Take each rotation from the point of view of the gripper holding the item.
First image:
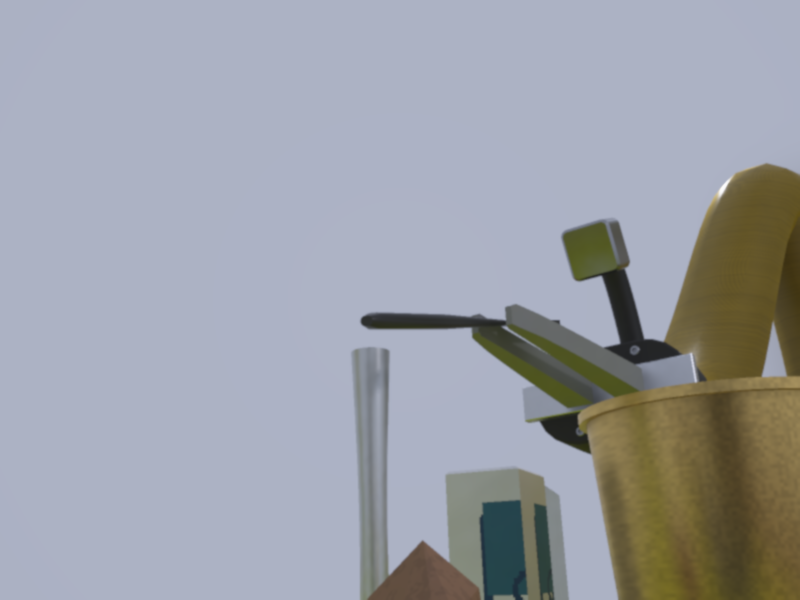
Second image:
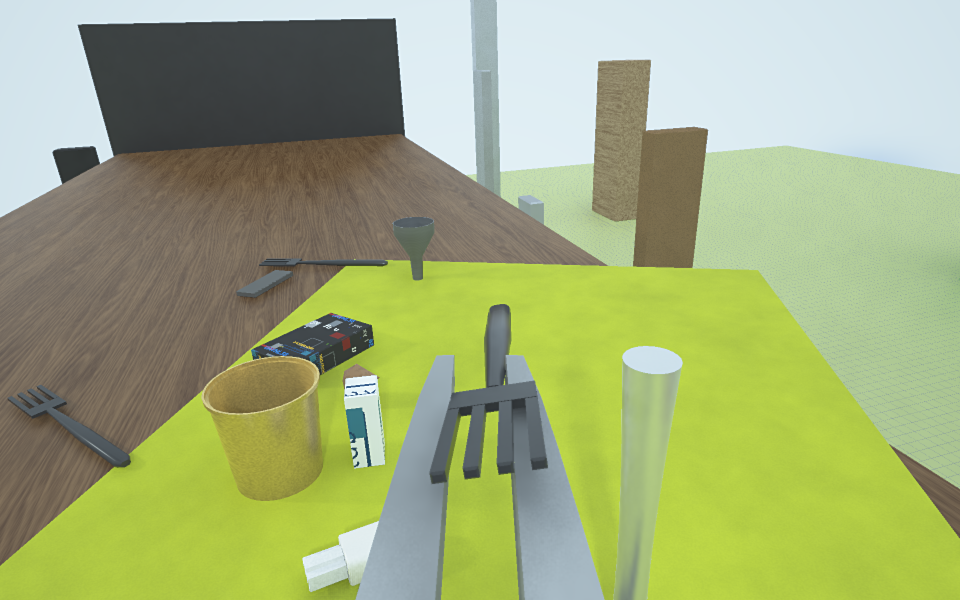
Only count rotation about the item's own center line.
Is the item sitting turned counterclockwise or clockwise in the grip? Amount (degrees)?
Counterclockwise, 10°
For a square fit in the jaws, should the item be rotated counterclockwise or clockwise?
Clockwise
